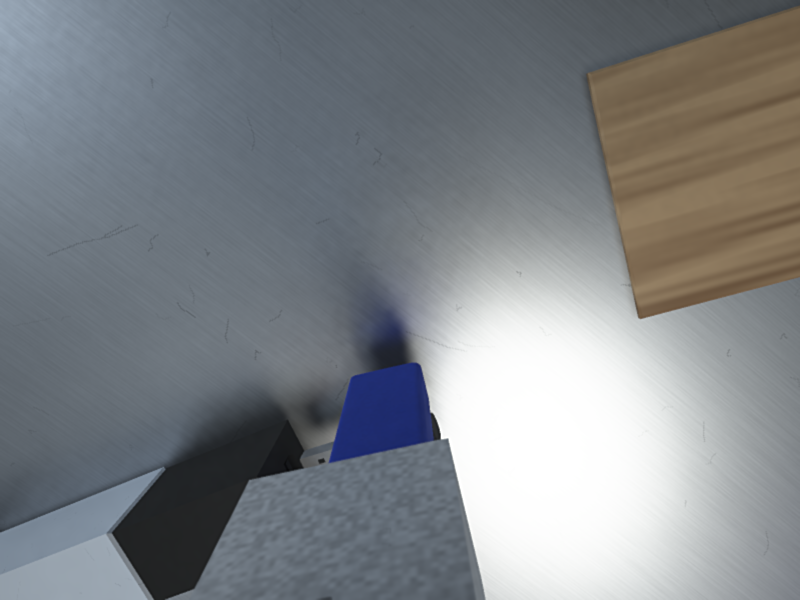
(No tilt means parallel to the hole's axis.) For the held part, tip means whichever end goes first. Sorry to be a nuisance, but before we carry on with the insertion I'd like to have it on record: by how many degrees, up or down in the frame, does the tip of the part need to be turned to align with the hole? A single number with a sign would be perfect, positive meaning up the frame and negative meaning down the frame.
-4°
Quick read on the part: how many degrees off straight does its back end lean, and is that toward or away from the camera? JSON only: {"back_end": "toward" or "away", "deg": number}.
{"back_end": "toward", "deg": 4}
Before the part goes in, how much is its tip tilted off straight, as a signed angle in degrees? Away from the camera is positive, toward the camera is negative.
+4°
